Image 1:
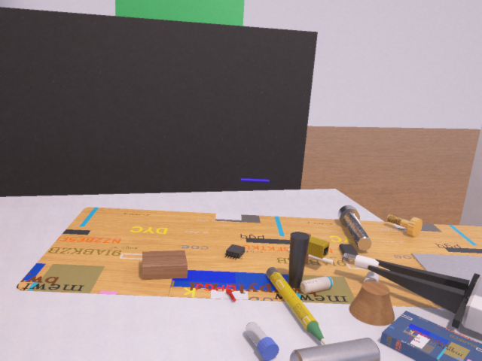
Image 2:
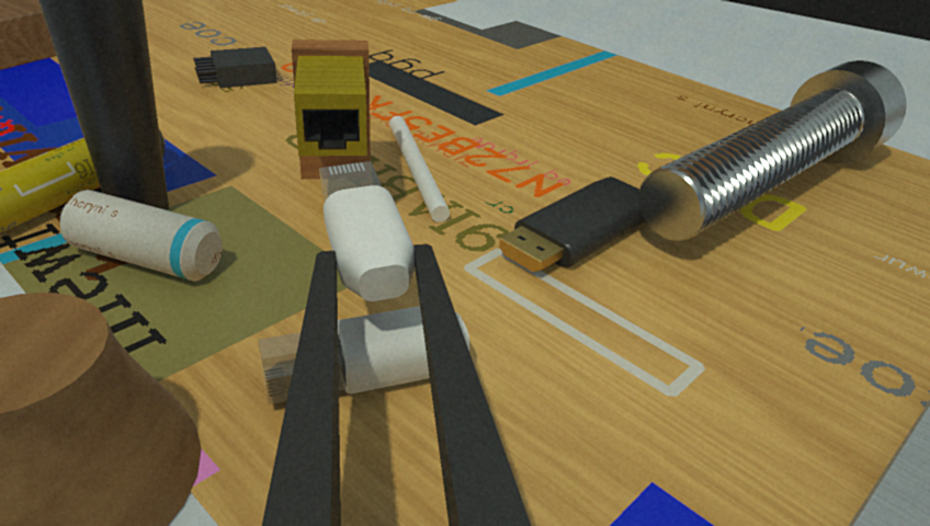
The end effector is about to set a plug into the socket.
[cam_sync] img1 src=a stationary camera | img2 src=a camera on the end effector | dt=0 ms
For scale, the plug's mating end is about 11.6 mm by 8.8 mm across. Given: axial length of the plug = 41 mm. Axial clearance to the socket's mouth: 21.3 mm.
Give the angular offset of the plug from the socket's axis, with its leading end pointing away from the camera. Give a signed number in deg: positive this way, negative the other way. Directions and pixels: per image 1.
-8
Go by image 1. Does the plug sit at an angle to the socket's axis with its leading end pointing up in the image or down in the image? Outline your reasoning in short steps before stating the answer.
Leading end at [343, 257]
30 mm back along its center line: [368, 263]
If it were straight, that would be at [367, 265]
The difference has a component of 1.7 px up in the image
At about 0.86 px/mm, that's 1.7 / 0.86 = 2.0 mm
Its back end leans asin(2.0 / 30) = 4° that way, so its leading end points down in the image
So: down
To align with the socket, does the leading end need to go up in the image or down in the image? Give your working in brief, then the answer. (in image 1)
Leading end at [343, 257], socket at [325, 250]
Gap along the axis ≈ 21.3 mm
Pushed straight in, it lands at [326, 251]
Its miss has a component of 0.9 px down in the image
Scale that way ≈ 0.83 px/mm
Offset = 0.9 / 0.83 = 1.1 mm
So: up
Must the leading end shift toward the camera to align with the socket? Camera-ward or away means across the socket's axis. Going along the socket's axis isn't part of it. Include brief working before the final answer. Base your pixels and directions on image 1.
Image 1: leading end at [343, 257], socket at [325, 250]
Image 2: leading end at [346, 177], socket at [331, 125]
Let g be the gap along the axis, d the offset away from image 1's camera, and s the offset downward in image 1
s ≈ 1.1 mm
In image 1 it looks 21.4 mm out along the axis: 0.94 g + 0.34 d = 21.4
In image 2 it looks 3.4 mm across the axis (right is positive): 0.92 d - 0.39 s = 3.4
Solving: g = 21.3 mm, d = 4.2 mm
So: yes
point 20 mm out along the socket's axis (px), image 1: [341, 255]
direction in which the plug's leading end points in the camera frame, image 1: [-0.89, -0.19, 0.41]
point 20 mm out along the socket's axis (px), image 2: [331, 163]
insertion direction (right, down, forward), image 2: [-0.14, -0.57, 0.81]
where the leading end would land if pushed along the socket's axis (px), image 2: [345, 136]
